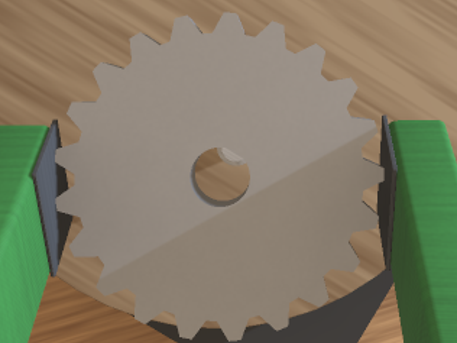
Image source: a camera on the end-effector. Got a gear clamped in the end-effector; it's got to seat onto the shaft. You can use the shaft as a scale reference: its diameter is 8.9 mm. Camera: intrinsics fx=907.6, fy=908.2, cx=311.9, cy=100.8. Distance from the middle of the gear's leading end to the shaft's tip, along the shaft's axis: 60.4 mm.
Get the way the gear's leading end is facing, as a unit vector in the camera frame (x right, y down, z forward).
[-0.04, -0.01, 1.00]

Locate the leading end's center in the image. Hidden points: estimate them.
(223, 172)

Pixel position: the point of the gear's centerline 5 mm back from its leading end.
(221, 175)

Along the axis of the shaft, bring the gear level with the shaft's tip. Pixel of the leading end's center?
(238, 148)

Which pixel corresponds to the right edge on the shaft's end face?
(249, 147)

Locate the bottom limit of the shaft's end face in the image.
(235, 161)

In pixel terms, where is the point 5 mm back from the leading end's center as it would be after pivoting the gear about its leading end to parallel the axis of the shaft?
(221, 175)

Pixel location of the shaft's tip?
(235, 147)
